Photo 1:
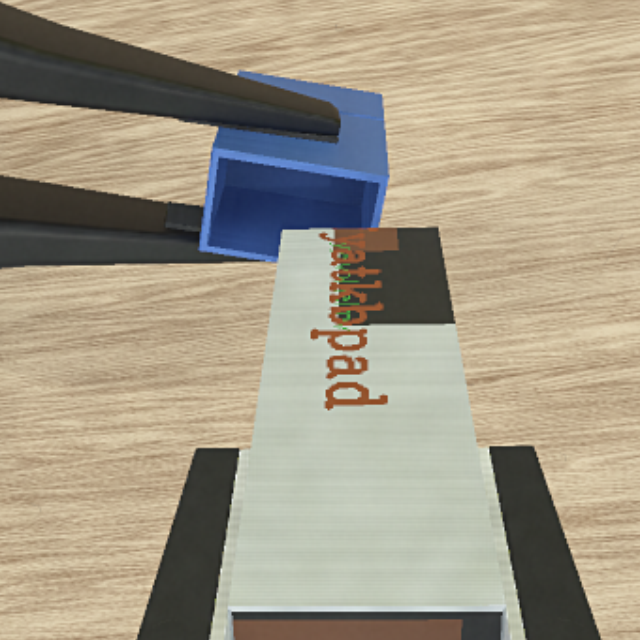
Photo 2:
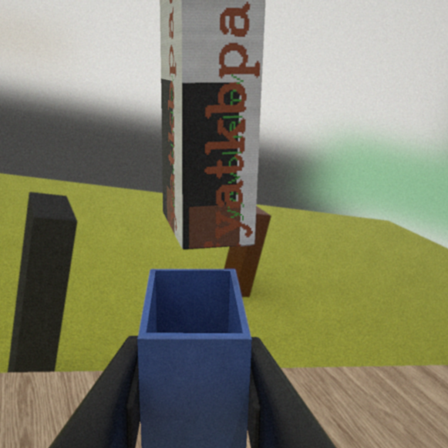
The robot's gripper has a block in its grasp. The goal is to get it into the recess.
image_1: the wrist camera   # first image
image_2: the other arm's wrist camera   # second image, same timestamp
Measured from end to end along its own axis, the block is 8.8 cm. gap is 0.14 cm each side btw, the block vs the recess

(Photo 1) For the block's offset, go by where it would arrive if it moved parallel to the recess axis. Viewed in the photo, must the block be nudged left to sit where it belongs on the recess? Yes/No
Yes
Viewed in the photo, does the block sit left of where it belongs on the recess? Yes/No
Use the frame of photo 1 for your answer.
No
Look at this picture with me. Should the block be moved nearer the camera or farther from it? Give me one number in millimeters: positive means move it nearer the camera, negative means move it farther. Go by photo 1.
+4.2 mm
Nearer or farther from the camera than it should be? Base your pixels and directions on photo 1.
farther
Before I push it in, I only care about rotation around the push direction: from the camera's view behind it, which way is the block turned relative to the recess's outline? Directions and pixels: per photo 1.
Counterclockwise
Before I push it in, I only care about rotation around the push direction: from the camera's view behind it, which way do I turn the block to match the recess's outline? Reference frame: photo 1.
Clockwise
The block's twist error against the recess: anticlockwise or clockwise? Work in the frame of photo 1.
The twist error is anticlockwise.
